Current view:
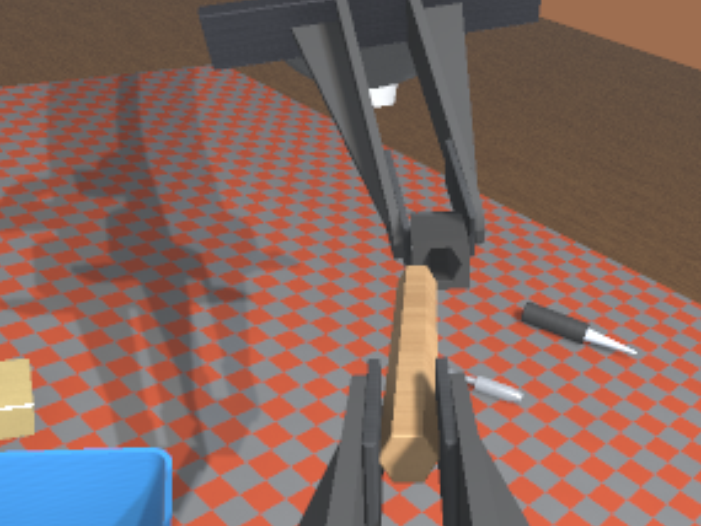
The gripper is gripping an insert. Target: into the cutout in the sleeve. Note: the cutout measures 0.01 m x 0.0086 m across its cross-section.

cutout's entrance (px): (441, 265)
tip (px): (416, 281)
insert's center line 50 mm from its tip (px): (412, 367)
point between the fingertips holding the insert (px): (409, 405)
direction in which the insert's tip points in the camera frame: [0.02, -0.28, 0.96]
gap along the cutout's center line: 2 mm
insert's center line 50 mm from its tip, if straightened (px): (422, 367)
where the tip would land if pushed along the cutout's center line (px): (416, 279)

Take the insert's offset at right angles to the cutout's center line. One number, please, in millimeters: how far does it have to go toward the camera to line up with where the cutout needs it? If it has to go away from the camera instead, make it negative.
+3 mm

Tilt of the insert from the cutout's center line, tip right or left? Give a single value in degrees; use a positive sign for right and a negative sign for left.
2

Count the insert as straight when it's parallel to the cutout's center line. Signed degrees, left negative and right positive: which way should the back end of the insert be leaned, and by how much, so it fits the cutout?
+2°
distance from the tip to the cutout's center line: 7 mm
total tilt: 2°
